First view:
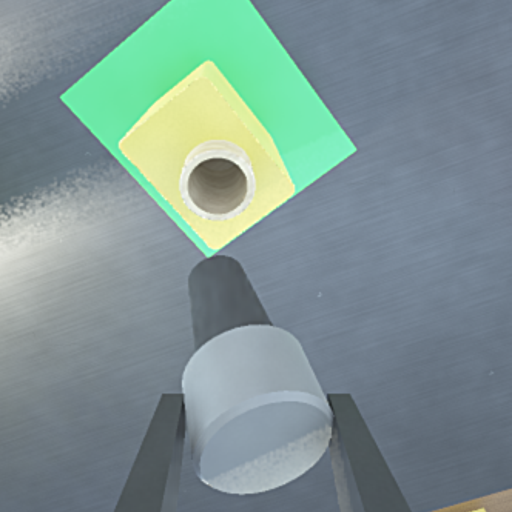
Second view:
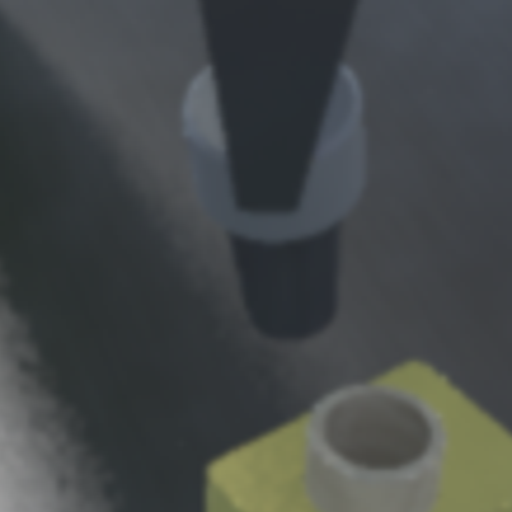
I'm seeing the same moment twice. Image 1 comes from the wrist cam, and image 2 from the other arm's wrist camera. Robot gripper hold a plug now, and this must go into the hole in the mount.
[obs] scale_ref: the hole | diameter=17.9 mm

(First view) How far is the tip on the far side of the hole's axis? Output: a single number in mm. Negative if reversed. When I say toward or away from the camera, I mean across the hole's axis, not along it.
15.2
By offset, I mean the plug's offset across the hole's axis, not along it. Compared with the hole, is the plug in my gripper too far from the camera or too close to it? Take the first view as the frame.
It's too far from the camera.
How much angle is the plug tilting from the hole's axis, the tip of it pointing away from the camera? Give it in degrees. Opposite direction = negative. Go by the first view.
-6
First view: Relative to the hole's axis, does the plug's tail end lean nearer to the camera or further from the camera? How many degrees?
Further, 6 degrees
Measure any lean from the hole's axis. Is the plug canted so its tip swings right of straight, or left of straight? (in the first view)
Left
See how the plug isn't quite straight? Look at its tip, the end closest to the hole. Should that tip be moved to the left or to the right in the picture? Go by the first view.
Right
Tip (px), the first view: [216, 279]
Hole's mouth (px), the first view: [217, 186]
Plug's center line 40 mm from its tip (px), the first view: [260, 425]
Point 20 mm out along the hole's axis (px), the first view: [216, 213]
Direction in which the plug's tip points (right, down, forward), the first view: [-0.23, -0.41, 0.88]
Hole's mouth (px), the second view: [377, 430]
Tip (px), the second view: [291, 304]
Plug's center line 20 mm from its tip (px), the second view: [283, 219]
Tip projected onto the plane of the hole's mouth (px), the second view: [283, 425]
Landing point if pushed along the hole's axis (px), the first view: [217, 233]
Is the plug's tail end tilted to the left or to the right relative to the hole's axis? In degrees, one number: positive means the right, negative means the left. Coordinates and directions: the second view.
-5
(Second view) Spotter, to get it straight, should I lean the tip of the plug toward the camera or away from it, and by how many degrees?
Toward the camera, 12°
